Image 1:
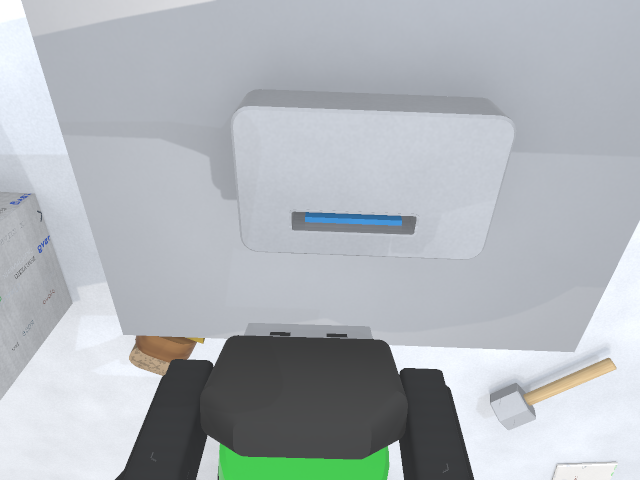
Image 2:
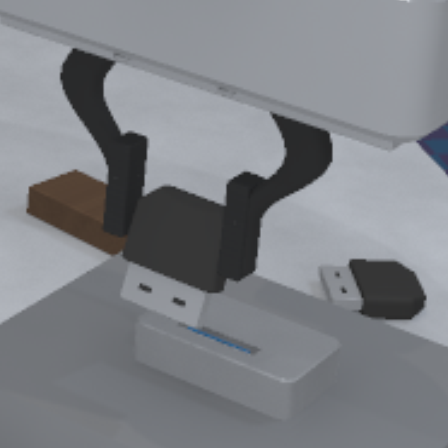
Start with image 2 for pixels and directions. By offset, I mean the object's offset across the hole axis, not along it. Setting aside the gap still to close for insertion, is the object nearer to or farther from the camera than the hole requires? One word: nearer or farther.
nearer
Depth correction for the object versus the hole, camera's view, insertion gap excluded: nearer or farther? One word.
farther
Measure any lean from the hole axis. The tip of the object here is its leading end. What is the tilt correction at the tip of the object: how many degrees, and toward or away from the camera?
17° away from the camera
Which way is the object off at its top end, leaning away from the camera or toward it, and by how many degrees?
Away from the camera, 17°
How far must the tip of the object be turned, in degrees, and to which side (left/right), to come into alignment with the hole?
10 degrees, right
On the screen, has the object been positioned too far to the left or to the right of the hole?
It has been positioned too far to the left.
